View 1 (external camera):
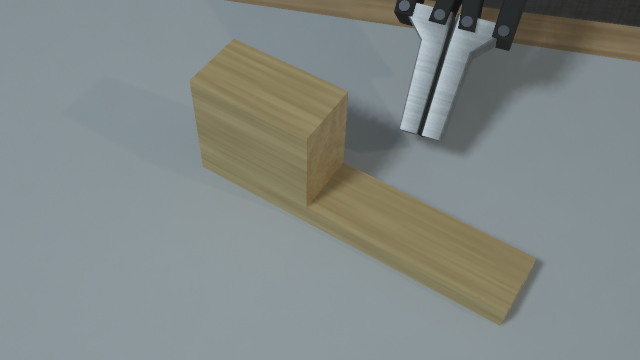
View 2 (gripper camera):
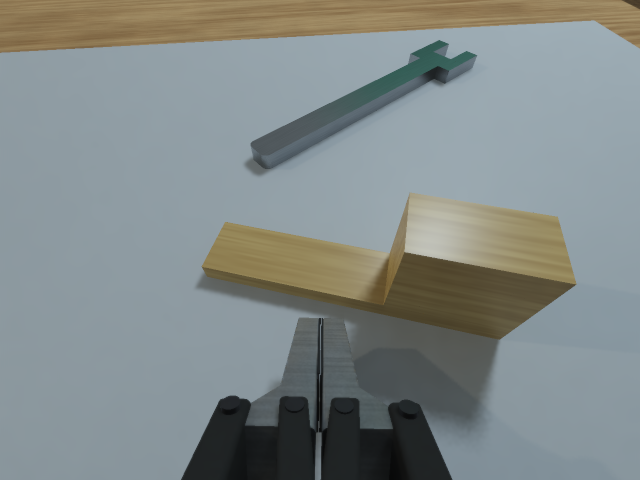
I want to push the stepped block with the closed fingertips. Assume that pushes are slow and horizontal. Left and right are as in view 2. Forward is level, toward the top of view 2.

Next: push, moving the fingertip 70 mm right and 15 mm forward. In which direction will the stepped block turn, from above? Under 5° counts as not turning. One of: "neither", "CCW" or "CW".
CCW

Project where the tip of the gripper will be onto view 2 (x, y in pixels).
[486, 306]

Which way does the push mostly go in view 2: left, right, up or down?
right

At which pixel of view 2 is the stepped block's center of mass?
[414, 269]

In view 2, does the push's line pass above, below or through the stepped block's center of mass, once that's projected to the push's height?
Below it

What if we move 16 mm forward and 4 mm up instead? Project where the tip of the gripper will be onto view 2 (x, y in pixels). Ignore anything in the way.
[320, 300]

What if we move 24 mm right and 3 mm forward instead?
[379, 334]

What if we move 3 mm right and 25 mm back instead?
[330, 414]

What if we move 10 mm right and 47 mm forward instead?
[340, 244]
